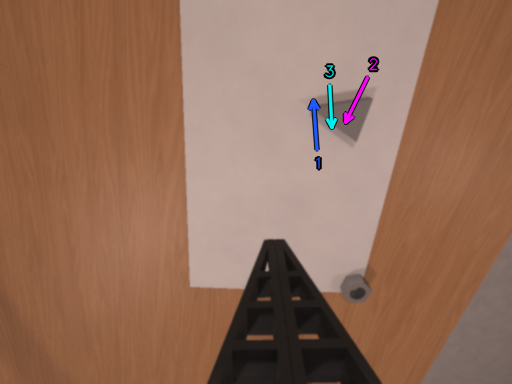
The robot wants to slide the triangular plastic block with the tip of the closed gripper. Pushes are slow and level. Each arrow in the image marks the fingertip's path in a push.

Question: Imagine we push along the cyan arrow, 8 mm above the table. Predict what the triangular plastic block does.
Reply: It slides, and turns counterclockwise by about 50° (seen from above).
